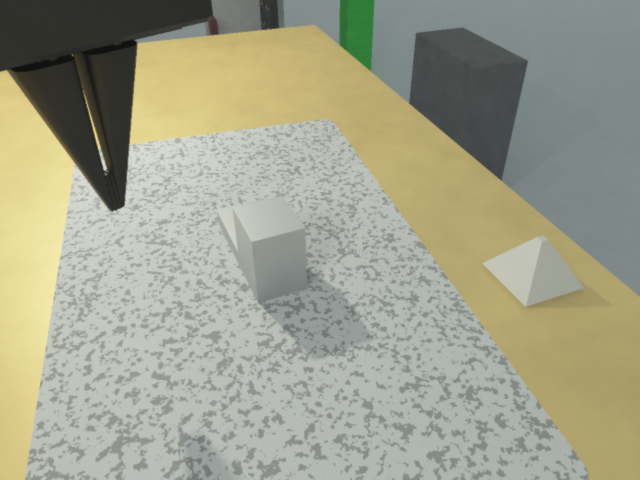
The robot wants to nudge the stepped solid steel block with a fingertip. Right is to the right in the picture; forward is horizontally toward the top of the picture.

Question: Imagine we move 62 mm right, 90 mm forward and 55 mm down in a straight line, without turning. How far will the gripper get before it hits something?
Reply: All the way
